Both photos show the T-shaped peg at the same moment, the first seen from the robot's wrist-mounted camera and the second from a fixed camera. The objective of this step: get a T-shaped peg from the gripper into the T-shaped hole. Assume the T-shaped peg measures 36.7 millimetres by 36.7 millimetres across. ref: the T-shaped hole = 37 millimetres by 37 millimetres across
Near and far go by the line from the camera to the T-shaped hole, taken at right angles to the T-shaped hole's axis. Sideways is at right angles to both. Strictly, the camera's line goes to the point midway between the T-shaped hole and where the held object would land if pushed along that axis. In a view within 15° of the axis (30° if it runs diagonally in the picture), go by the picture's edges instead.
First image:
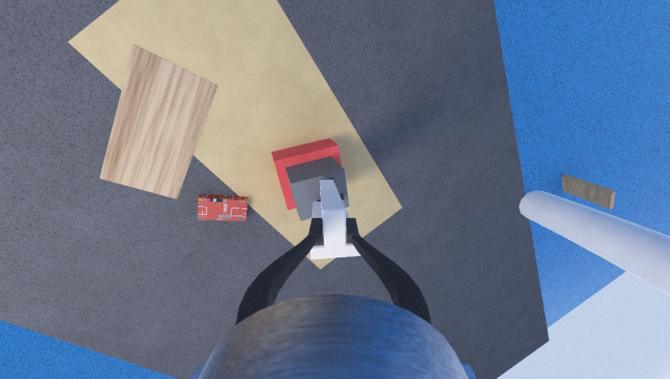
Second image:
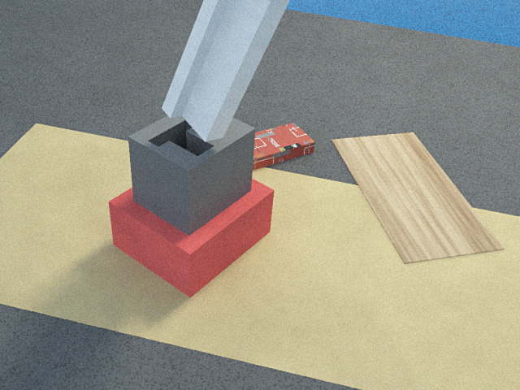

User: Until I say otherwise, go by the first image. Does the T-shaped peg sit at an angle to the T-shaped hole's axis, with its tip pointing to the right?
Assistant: Yes
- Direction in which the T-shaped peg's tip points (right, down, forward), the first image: [-0.07, -0.19, 0.98]
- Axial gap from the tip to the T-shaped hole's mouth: 1.31 cm
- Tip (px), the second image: (197, 123)
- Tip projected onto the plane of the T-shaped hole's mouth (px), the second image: (197, 139)

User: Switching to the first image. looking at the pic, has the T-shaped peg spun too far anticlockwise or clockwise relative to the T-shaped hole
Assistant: clockwise

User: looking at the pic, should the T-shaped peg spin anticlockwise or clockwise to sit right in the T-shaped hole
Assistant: anticlockwise
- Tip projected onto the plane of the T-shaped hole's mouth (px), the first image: (324, 189)
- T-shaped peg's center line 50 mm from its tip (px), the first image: (329, 204)
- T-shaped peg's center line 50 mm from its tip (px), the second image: (224, 63)

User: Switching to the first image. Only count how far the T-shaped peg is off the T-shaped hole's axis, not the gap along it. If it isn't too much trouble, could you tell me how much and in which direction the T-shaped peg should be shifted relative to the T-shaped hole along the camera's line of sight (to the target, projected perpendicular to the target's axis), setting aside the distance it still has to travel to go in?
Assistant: 6.6 mm away from the camera
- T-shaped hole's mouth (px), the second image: (186, 140)
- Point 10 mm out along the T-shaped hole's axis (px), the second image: (186, 128)
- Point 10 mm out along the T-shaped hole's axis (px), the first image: (331, 194)
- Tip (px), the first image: (327, 194)

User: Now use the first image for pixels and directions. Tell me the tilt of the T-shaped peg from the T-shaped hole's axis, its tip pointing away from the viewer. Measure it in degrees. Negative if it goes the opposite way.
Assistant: 19

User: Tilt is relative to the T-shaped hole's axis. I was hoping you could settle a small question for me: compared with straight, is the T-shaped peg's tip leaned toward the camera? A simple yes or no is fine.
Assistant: No
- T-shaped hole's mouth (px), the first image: (329, 191)
